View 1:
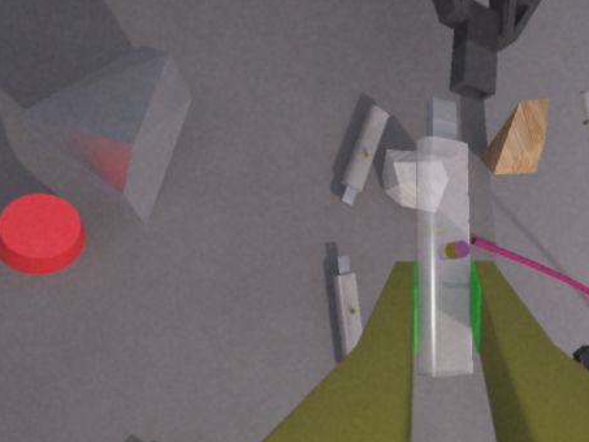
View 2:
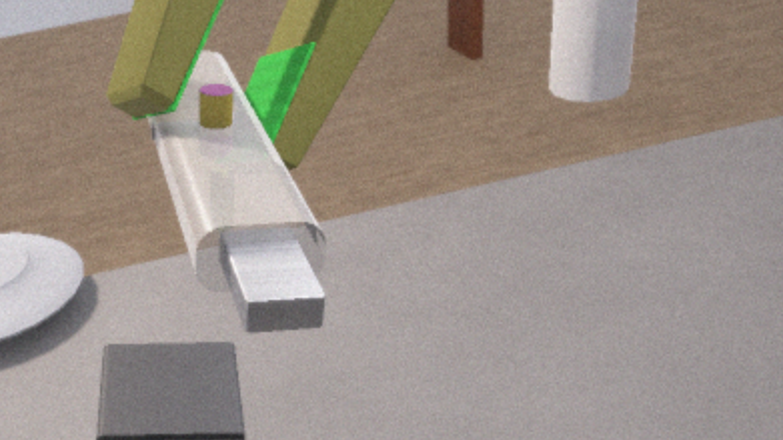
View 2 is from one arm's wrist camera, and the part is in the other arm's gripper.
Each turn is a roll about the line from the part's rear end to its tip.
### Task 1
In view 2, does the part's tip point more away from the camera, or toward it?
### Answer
Toward
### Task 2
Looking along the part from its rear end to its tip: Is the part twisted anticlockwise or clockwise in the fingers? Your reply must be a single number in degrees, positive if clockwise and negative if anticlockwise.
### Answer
31
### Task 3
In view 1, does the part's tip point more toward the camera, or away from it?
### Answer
Away
